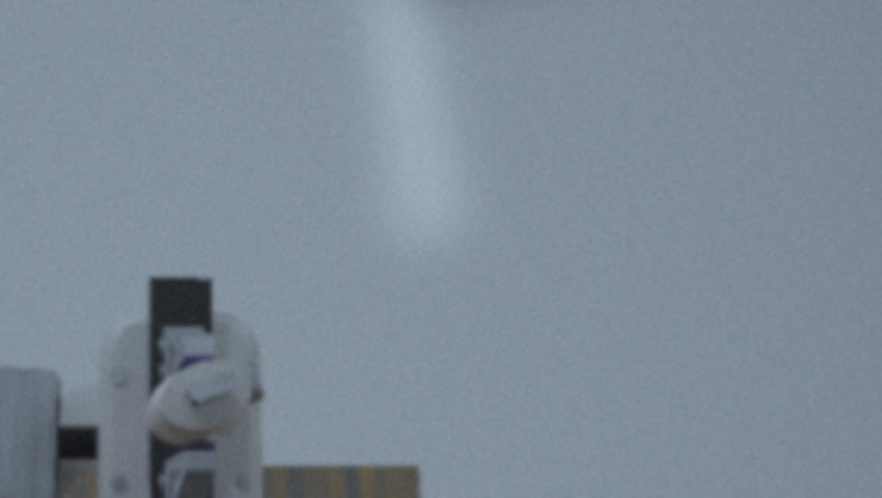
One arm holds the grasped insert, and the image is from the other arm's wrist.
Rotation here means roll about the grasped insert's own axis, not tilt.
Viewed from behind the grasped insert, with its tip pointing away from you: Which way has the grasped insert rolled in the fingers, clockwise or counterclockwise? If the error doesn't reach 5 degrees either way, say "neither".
Clockwise

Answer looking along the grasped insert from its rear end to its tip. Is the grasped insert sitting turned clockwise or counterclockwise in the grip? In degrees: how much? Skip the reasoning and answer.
19 degrees clockwise

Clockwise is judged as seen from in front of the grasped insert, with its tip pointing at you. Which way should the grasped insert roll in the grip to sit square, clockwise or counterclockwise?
Clockwise
